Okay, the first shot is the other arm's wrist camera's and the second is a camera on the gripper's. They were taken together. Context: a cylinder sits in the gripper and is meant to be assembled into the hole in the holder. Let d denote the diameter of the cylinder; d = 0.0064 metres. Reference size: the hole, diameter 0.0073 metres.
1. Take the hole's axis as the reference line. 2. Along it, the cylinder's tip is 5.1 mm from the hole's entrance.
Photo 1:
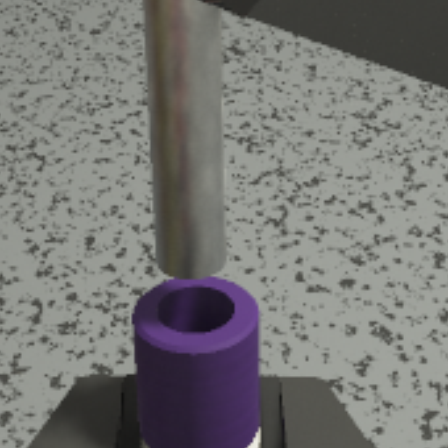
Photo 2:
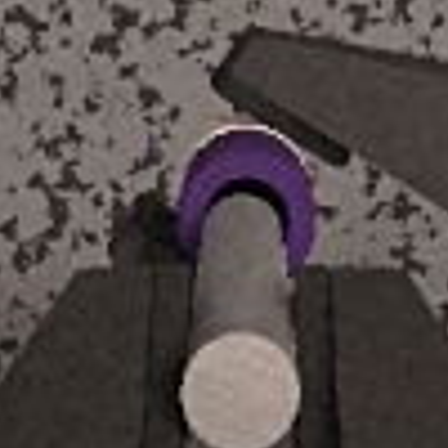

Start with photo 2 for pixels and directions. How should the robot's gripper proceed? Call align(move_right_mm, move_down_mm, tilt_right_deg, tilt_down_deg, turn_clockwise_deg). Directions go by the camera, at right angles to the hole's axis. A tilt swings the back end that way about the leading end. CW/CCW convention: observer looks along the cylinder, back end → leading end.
align(0.4, 0.0, 0, 0, 0)
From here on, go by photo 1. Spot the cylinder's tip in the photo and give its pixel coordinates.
[191, 259]
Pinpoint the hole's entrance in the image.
[195, 309]
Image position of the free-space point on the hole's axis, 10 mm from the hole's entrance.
[192, 214]
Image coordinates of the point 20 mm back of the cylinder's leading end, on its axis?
[183, 52]
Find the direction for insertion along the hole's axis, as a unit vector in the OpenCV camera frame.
[0.02, 0.93, 0.37]
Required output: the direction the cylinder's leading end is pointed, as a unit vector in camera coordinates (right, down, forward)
[0.02, 0.93, 0.37]
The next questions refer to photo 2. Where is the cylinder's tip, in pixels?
[241, 235]
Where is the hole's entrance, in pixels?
[246, 221]
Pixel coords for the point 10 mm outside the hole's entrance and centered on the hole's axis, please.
[246, 248]
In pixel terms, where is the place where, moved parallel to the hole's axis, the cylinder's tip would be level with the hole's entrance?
[241, 222]
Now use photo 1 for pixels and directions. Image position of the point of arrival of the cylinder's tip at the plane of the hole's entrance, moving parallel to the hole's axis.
[192, 307]
